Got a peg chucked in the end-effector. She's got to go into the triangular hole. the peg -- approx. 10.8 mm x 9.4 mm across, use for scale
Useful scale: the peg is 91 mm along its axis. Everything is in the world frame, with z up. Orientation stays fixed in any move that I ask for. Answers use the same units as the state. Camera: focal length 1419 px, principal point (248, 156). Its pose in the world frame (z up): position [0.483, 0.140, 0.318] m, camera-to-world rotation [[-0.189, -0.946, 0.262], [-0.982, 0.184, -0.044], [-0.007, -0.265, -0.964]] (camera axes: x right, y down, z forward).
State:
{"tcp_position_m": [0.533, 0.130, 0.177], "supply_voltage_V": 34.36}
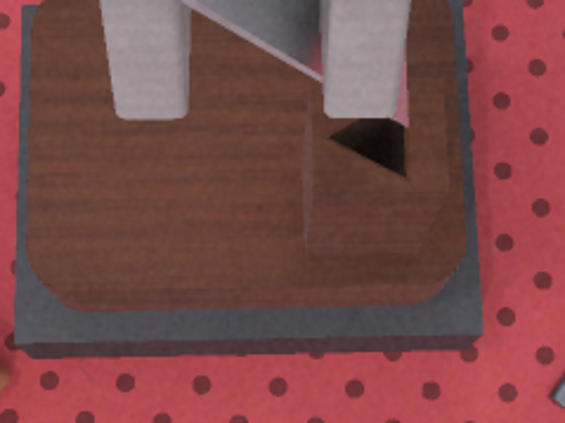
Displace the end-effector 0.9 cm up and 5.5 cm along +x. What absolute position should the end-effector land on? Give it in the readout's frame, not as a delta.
[0.588, 0.130, 0.186]
